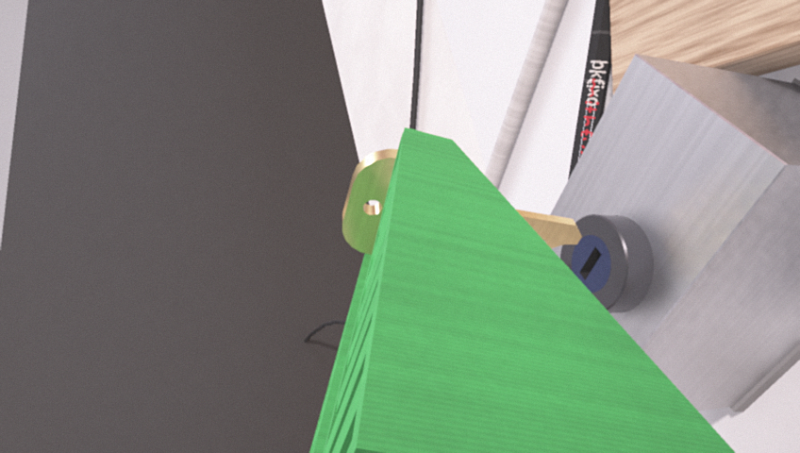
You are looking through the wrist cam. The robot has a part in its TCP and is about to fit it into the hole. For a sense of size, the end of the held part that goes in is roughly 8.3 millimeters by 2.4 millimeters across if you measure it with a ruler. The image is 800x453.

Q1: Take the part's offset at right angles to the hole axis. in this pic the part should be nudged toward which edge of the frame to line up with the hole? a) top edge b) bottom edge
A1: b
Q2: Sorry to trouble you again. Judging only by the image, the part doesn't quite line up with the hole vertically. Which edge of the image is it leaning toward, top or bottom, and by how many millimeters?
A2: Top, 6.3 mm
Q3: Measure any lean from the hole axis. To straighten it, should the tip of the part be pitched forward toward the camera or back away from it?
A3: The tip should be pitched back away from the camera.
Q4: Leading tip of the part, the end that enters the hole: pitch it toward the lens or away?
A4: Away
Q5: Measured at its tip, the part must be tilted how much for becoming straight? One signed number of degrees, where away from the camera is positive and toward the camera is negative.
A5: +7.8°
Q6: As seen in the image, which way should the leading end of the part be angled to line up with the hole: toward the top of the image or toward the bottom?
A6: top
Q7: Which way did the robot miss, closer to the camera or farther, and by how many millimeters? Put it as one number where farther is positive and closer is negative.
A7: -3.6 mm
